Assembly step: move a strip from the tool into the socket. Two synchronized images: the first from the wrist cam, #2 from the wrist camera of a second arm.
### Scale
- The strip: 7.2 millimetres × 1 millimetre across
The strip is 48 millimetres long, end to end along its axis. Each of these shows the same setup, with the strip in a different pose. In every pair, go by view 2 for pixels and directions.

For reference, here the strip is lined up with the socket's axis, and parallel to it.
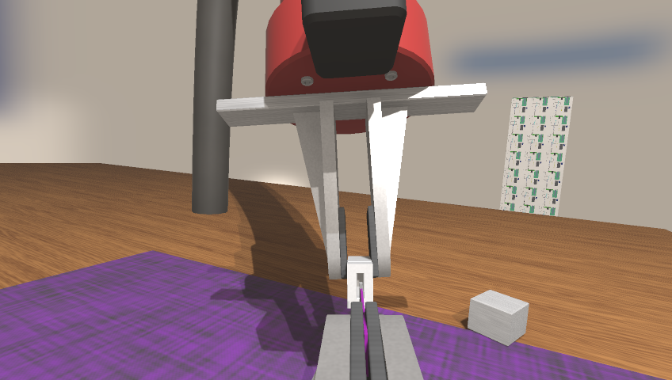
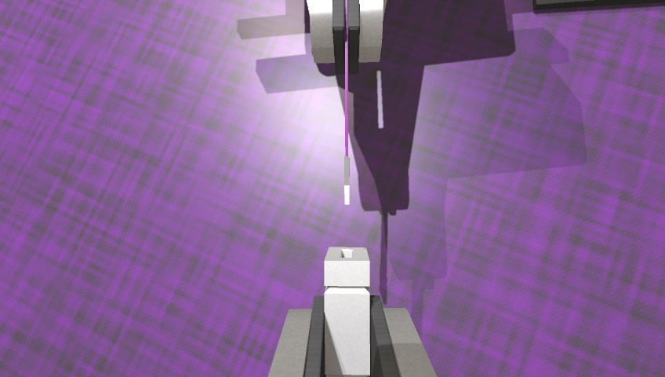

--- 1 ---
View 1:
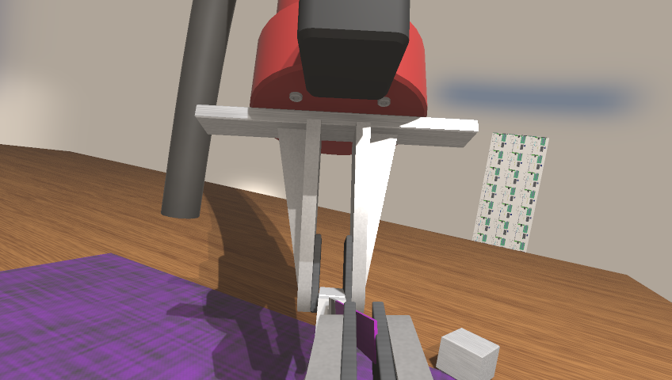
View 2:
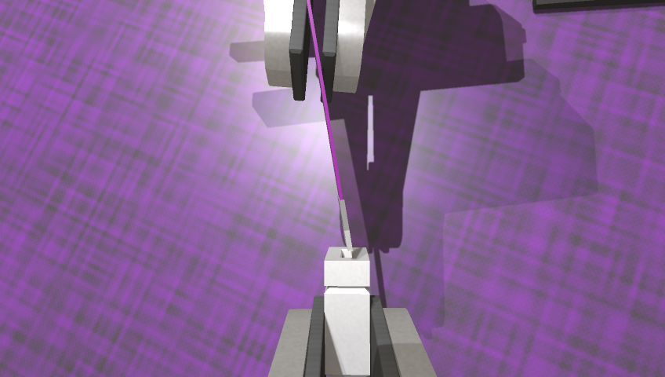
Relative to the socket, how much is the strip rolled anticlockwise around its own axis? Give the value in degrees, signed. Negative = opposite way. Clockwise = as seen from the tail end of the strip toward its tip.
4

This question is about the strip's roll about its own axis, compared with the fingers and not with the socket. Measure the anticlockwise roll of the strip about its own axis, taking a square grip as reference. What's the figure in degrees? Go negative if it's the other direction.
0

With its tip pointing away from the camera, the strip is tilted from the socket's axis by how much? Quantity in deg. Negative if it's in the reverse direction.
7

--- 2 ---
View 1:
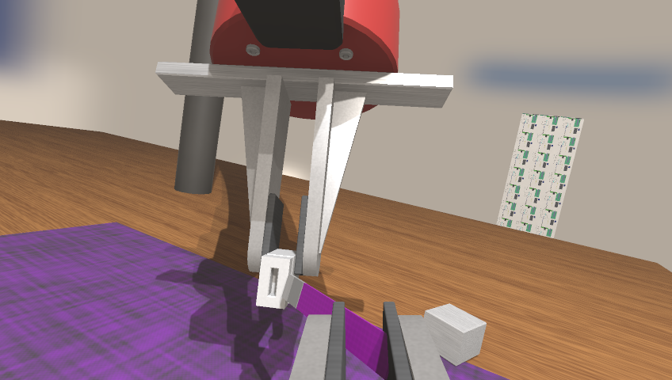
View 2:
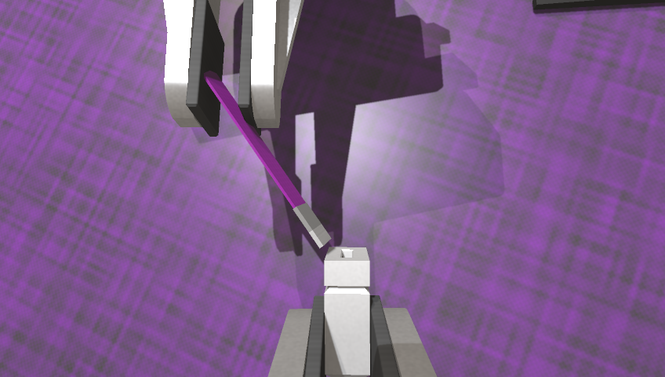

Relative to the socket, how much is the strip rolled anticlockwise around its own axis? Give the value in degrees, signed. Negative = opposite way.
-12

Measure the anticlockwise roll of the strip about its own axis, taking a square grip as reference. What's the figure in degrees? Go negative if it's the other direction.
-21

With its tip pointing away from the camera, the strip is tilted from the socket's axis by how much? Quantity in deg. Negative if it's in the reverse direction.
-5

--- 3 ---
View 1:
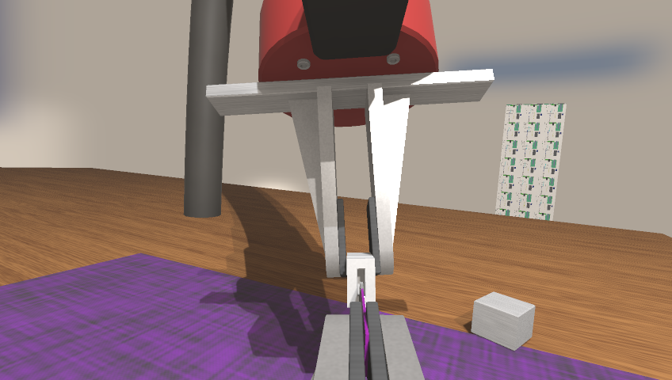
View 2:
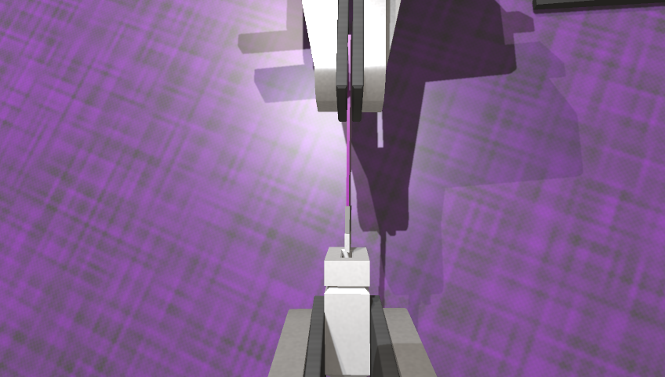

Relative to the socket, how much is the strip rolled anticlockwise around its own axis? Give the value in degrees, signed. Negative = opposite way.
-3

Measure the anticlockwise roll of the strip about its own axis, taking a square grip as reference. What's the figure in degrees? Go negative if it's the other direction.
-3

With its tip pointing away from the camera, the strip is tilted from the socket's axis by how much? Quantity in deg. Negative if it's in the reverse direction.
-1

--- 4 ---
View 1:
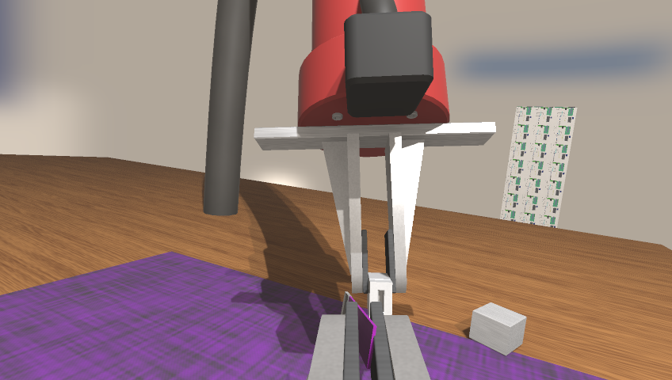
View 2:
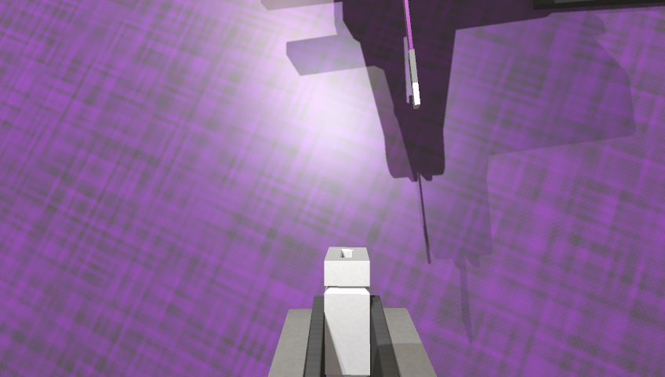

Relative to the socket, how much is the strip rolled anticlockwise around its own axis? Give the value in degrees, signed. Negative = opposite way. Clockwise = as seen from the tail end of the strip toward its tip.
-9

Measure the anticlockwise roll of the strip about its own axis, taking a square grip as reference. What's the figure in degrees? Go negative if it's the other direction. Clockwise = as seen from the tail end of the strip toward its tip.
-11

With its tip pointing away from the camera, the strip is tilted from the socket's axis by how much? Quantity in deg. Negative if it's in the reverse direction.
6

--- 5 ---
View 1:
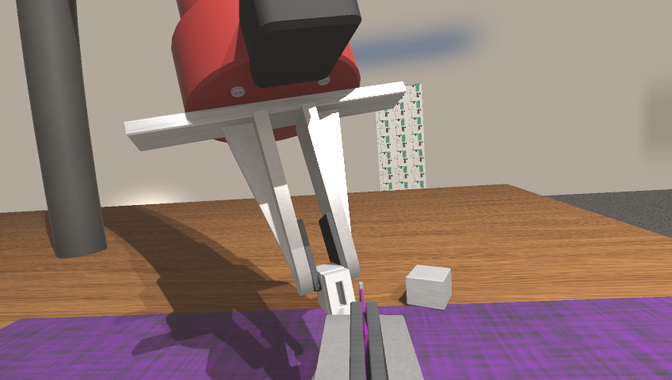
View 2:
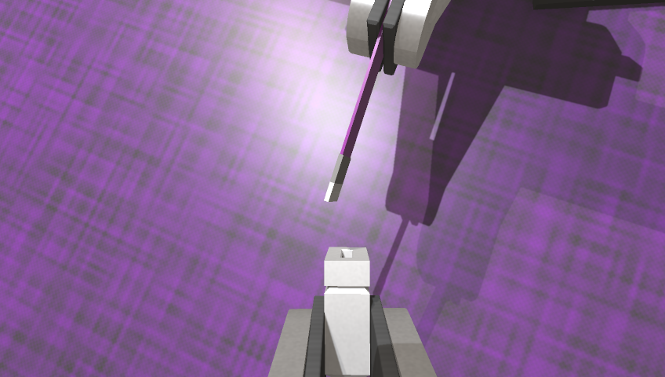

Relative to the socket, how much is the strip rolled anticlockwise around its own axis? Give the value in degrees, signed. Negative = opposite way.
-12

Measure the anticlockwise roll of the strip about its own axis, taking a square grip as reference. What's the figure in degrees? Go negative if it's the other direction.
-1

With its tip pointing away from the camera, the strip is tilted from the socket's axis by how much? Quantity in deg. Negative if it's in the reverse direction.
4
